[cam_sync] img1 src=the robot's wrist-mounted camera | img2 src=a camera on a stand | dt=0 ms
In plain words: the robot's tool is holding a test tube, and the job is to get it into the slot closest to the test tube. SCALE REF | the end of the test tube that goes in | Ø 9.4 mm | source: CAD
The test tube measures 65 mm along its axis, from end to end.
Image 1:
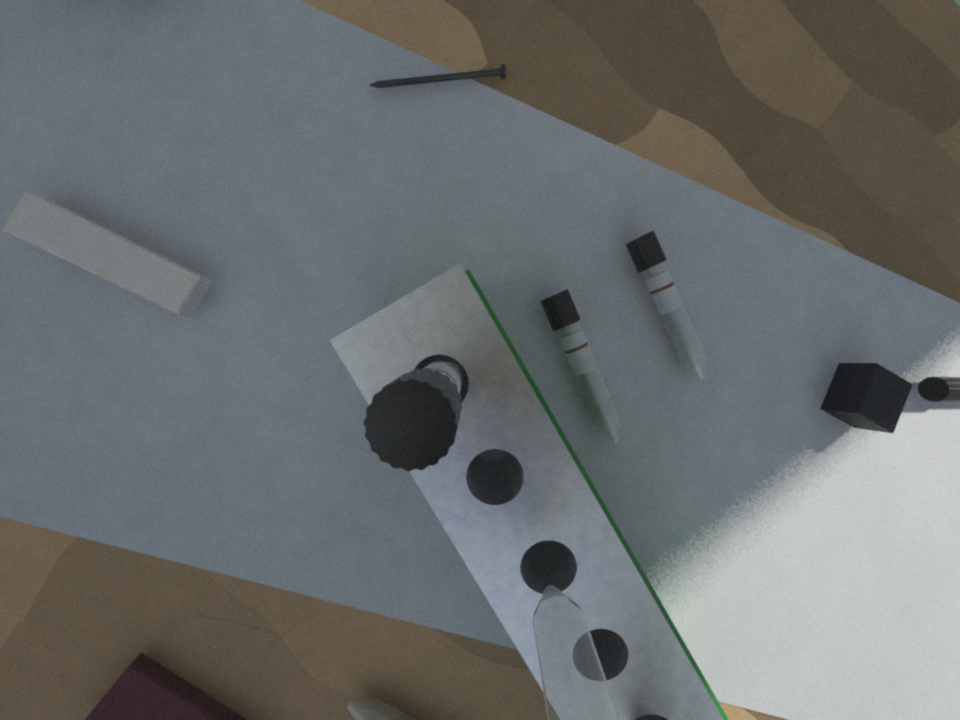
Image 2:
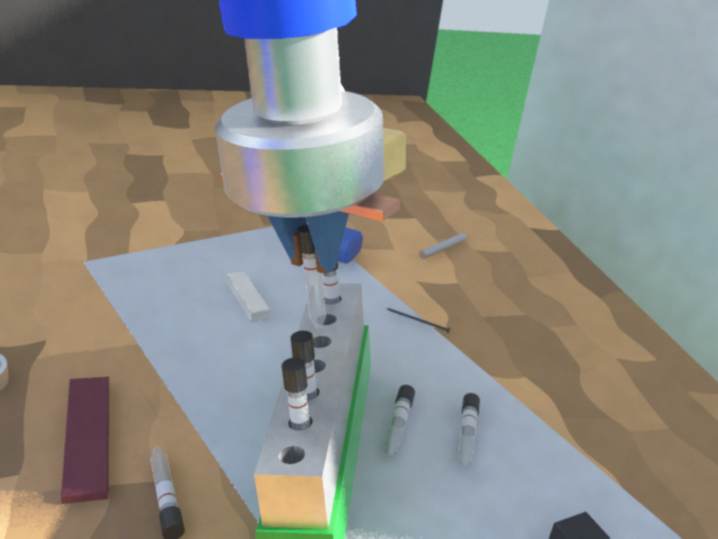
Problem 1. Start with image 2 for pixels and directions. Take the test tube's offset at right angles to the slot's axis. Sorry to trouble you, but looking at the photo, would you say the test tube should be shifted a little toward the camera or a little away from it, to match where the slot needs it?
toward
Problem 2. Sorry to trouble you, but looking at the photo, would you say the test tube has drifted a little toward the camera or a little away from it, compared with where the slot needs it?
away
